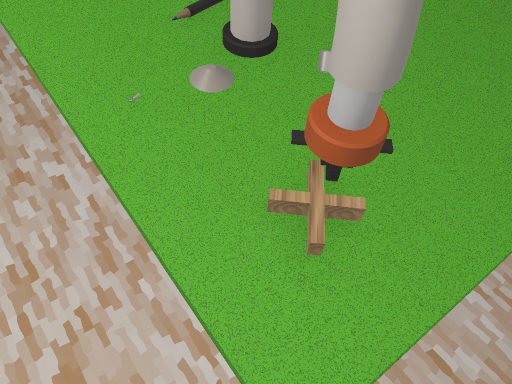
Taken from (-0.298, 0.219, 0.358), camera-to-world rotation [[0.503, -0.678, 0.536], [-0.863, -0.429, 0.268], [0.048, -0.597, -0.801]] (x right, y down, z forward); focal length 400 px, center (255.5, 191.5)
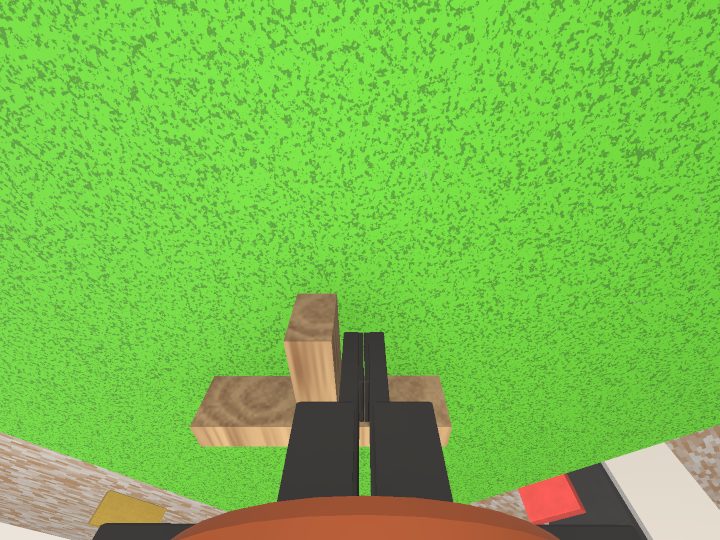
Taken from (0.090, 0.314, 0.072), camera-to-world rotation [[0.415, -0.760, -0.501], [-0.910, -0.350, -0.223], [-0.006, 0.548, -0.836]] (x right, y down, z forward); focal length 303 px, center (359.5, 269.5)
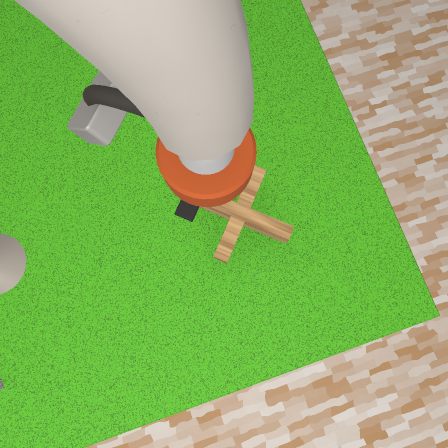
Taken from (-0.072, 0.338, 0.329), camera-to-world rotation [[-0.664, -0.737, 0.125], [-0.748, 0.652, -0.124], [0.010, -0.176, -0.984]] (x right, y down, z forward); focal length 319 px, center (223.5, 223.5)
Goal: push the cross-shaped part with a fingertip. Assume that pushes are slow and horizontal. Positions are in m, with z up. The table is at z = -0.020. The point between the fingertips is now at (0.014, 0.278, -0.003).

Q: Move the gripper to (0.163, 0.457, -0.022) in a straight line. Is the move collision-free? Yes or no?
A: No
